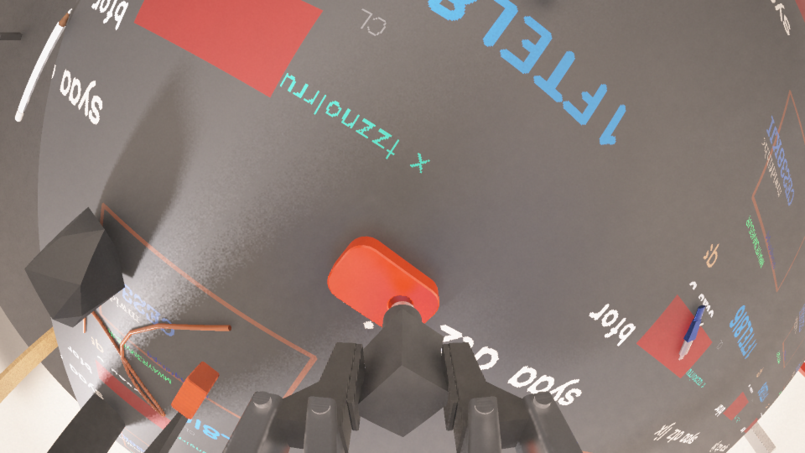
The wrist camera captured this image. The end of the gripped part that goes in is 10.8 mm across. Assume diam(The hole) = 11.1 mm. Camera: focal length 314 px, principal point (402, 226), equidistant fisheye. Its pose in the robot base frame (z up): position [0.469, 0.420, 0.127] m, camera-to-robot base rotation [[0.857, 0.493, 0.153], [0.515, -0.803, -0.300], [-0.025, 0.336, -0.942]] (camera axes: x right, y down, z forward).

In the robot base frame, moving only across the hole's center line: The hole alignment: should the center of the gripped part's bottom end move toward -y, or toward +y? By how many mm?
4.3 mm -y
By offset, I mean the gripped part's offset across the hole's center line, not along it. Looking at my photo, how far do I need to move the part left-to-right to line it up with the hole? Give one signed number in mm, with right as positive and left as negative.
-1.0 mm
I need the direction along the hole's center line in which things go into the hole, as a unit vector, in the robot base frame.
[0.00, 0.00, -1.00]
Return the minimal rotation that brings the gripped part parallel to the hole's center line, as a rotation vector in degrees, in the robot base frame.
[6, 2, 0]
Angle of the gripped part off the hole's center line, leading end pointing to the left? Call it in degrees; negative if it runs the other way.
1
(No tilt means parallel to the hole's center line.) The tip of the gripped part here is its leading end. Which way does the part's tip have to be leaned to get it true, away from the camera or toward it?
Toward
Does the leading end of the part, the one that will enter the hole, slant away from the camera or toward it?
away
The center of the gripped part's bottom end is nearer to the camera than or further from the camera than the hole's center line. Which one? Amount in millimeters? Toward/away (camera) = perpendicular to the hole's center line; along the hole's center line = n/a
4.4 mm nearer
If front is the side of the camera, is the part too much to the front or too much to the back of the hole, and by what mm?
Too much to the front, 4.4 mm.
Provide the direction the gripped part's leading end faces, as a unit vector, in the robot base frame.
[0.03, -0.10, -0.99]
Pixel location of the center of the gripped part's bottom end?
(402, 312)
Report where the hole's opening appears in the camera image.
(400, 306)
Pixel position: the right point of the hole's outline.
(412, 307)
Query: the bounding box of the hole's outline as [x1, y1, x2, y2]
[388, 296, 413, 316]
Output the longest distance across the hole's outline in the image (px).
25
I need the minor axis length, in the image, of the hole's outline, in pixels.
20
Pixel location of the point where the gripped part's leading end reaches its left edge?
(389, 311)
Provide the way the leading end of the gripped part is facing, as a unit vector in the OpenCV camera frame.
[0.00, -0.24, 0.97]
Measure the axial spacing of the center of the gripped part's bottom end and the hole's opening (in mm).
10.6
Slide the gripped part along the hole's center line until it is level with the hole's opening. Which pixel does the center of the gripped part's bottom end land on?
(403, 298)
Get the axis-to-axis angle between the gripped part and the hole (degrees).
6
